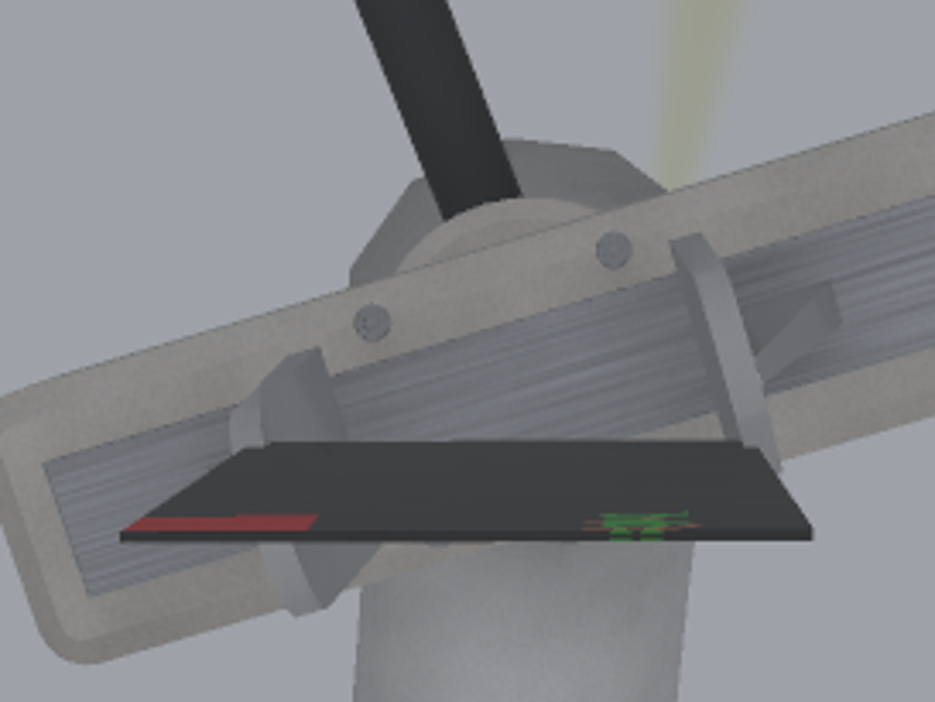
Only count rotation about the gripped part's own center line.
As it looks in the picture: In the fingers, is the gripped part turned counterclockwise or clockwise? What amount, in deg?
Clockwise, 16°
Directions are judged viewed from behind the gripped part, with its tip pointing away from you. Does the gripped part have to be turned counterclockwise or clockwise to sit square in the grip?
Clockwise
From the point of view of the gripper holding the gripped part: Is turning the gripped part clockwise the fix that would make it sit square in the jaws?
Yes
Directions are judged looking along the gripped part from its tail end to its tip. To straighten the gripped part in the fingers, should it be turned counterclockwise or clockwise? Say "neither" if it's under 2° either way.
Clockwise
